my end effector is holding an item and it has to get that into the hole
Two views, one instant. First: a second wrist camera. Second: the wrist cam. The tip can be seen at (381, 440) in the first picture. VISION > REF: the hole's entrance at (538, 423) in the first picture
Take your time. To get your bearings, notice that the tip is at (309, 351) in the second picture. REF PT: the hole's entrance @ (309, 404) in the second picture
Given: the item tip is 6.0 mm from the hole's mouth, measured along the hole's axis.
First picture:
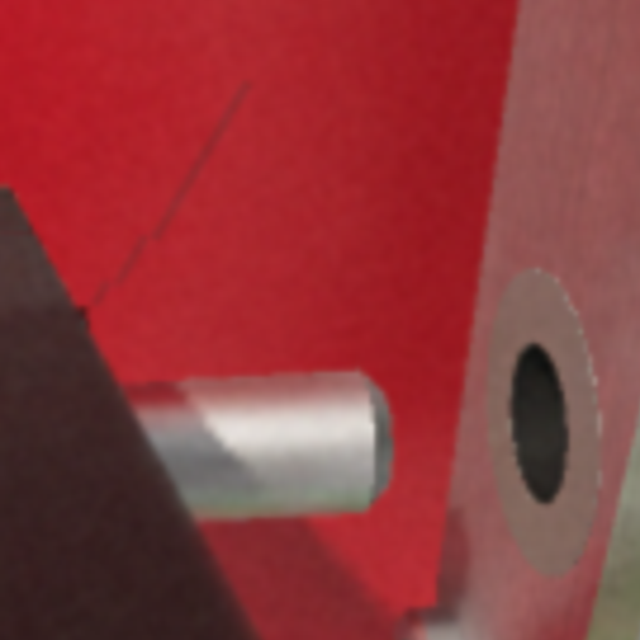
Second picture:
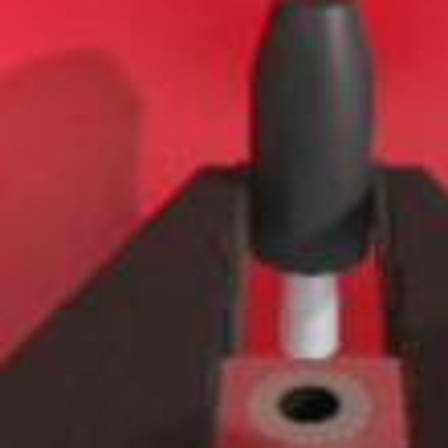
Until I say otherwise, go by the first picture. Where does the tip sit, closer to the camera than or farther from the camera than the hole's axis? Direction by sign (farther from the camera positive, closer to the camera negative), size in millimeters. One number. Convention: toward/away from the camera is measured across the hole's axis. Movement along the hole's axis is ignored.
-0.1
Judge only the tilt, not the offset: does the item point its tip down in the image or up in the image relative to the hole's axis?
down
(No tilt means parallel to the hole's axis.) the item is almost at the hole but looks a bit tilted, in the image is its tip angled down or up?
its tip is angled down.
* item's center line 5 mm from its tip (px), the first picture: (249, 447)
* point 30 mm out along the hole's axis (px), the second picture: (308, 123)
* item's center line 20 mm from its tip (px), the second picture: (311, 158)
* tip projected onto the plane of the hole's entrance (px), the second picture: (309, 405)
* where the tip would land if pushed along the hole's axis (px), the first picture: (539, 425)
